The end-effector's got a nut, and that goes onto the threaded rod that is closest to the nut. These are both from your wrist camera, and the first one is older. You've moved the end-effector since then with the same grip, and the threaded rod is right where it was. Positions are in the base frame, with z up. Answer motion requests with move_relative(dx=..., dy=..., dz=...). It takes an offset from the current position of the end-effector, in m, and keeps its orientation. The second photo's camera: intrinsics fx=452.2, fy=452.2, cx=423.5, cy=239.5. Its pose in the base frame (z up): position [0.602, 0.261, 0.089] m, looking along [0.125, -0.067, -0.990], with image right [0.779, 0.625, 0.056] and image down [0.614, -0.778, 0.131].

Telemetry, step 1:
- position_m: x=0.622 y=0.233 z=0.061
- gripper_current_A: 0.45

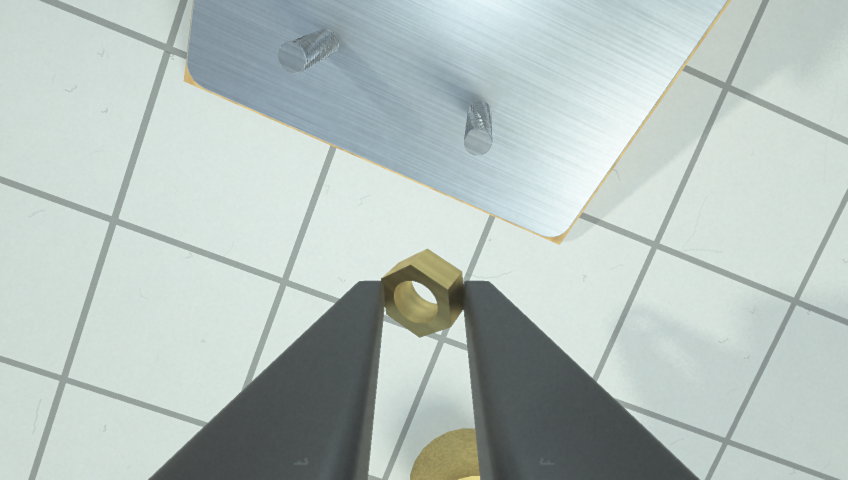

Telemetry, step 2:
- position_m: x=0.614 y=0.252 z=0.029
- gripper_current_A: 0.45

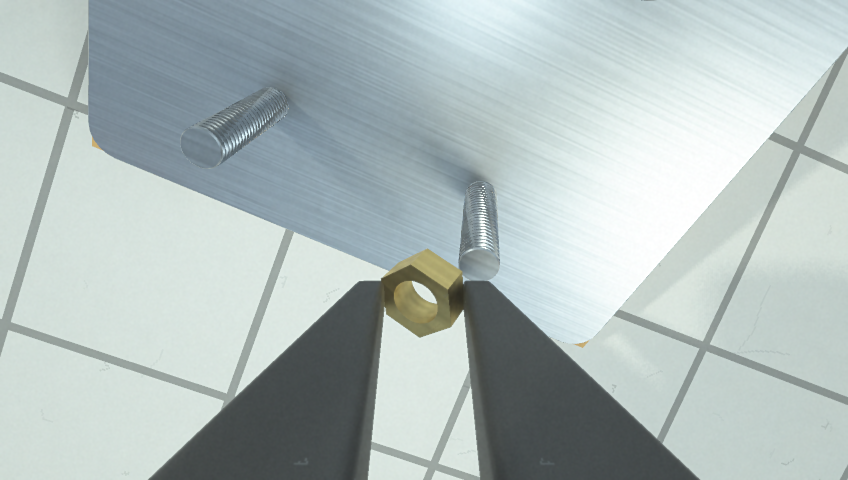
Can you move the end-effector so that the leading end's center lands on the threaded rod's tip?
move_relative(dx=0.004, dy=0.006, dz=-0.001)
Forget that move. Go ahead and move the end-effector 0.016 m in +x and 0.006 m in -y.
move_relative(dx=0.016, dy=-0.006, dz=0.000)
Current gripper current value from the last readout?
0.45 A
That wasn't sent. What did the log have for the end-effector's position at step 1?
x=0.622 y=0.233 z=0.061
